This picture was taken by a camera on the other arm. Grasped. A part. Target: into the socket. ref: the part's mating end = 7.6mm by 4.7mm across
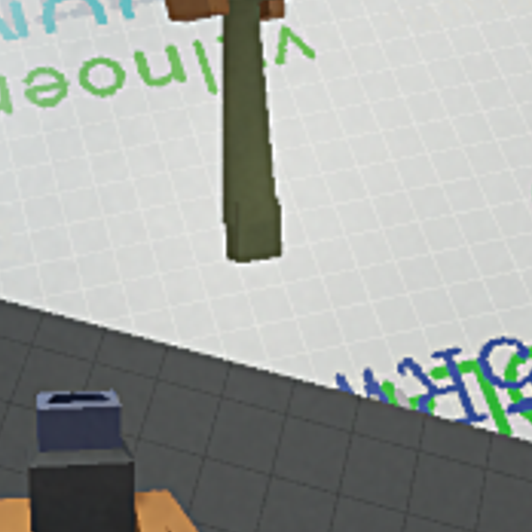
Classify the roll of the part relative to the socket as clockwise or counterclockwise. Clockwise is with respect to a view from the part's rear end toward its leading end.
counterclockwise
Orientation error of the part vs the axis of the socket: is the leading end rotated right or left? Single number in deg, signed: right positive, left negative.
2
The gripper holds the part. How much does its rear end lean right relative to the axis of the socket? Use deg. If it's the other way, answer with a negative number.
-2
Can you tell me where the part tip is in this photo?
[251, 259]
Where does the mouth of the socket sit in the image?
[77, 397]
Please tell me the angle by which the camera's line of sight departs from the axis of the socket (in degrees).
77
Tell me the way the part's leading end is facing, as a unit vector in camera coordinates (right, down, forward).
[0.06, 0.99, 0.13]
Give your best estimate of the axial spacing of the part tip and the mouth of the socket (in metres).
0.0184
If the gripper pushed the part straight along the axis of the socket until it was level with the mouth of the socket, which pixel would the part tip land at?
[252, 391]
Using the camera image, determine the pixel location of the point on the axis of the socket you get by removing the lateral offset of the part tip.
[74, 264]
